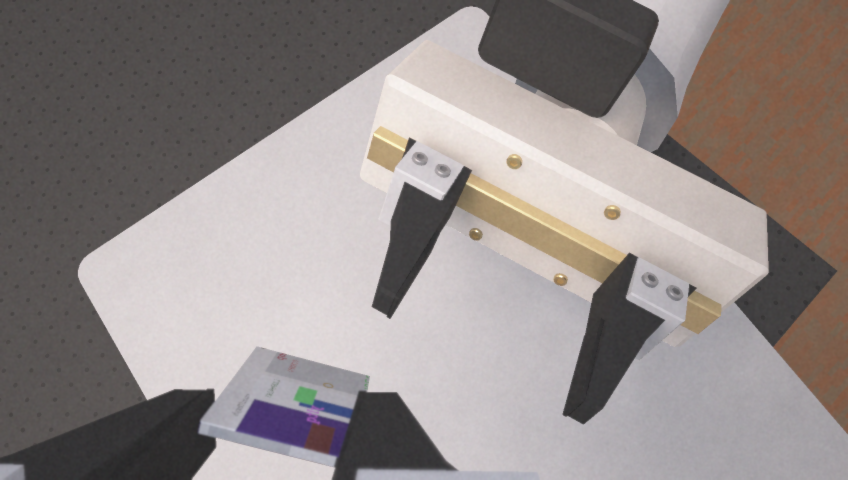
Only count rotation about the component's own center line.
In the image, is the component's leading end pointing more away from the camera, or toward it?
away

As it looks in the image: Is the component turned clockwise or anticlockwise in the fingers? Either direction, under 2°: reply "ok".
clockwise
